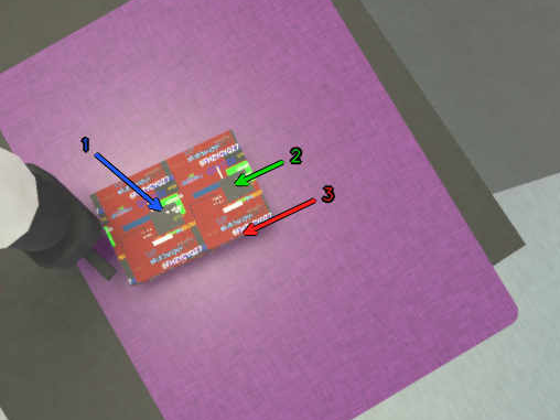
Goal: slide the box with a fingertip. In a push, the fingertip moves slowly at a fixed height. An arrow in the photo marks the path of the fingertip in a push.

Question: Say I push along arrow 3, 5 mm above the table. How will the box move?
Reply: It slides, and turns clockwise by about 10° (seen from above).
